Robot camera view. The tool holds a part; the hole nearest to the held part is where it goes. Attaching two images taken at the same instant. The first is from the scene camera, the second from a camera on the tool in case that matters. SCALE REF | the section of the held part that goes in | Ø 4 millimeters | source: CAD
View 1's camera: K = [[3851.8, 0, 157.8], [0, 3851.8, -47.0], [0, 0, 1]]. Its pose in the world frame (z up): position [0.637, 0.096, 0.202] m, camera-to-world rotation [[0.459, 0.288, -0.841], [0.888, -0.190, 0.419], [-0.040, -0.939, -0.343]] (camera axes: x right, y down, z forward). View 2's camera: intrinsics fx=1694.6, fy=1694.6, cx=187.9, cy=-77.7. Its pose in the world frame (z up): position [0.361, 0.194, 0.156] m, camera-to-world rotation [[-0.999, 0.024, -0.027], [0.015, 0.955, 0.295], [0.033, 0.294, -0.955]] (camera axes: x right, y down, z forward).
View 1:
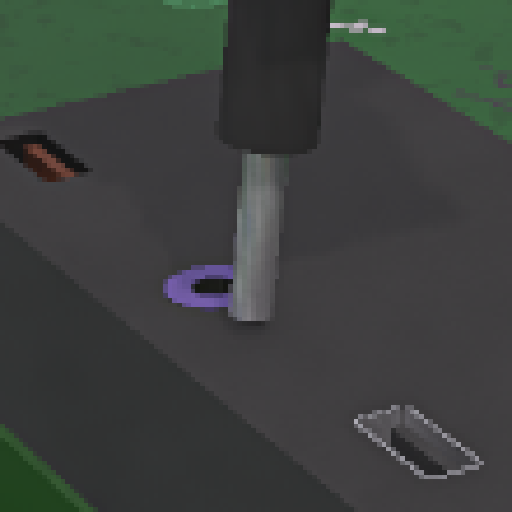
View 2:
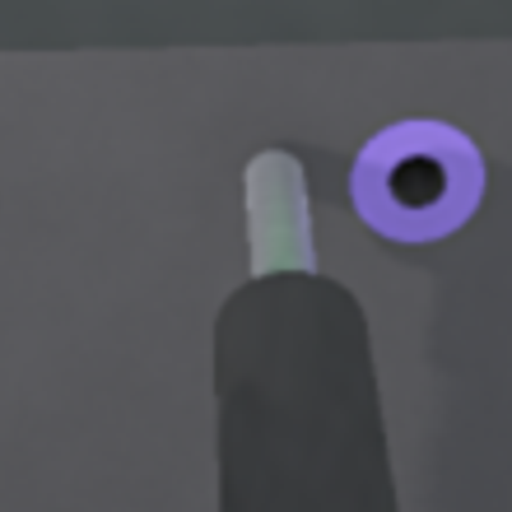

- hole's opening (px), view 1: (214, 287)
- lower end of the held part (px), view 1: (250, 319)
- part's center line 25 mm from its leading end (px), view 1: (274, 64)
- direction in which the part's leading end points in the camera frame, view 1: [-0.08, 0.95, 0.31]
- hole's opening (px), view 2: (417, 181)
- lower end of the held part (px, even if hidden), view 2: (273, 171)
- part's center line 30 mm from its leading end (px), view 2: (304, 474)
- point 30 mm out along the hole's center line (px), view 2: (507, 425)
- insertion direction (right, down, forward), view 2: [-0.03, -0.29, 0.96]
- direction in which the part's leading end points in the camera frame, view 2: [-0.01, -0.41, 0.91]
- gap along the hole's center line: 1.3 mm
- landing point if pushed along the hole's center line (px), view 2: (272, 163)
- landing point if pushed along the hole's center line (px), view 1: (250, 331)
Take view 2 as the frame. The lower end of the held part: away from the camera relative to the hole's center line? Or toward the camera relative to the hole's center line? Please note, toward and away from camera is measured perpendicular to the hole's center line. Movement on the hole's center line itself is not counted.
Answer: toward
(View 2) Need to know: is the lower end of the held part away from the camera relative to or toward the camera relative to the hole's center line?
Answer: toward
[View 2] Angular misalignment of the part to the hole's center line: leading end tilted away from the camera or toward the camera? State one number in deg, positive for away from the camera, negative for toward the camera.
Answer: -6
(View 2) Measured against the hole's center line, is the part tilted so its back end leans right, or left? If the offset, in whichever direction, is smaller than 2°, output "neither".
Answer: left
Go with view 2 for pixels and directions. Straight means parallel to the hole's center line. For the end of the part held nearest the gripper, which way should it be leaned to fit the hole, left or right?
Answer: right
